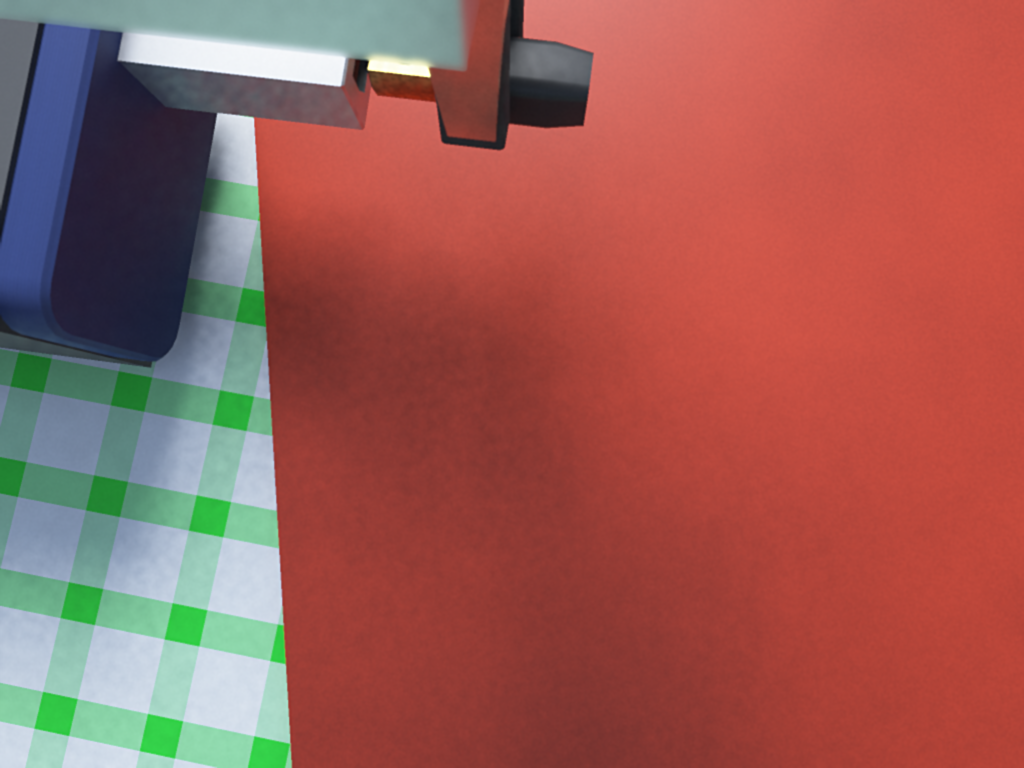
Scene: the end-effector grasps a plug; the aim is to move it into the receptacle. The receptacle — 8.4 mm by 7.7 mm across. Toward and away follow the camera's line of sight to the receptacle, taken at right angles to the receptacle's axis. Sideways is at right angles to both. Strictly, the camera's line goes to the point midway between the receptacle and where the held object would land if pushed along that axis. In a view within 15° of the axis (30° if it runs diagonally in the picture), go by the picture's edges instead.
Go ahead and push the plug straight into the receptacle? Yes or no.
No. Twist the plug 13° counterclockwise, as seen from its back end. Then push it straight in.
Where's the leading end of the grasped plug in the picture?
(375, 65)
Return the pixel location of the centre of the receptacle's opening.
(362, 63)
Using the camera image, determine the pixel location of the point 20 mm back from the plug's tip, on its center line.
(497, 79)
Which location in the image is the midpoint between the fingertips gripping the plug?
(483, 88)
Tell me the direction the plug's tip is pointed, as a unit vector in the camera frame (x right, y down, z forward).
[-0.99, -0.13, 0.04]
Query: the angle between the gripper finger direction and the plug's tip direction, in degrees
90
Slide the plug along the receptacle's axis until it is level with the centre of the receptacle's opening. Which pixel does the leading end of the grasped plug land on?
(362, 64)
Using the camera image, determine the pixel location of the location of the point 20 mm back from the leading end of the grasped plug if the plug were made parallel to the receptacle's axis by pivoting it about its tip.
(497, 79)
